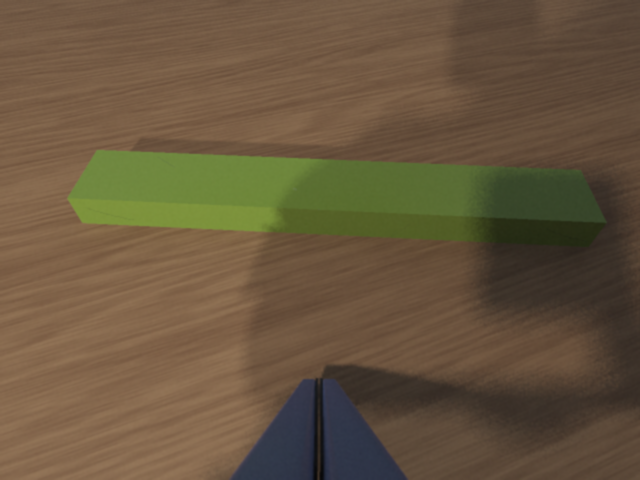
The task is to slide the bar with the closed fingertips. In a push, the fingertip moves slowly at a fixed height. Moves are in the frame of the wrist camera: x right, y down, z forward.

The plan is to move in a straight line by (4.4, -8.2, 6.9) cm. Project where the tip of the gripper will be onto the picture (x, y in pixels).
(426, 132)

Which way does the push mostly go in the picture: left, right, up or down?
up

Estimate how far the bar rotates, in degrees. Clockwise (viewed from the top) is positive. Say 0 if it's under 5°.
-31
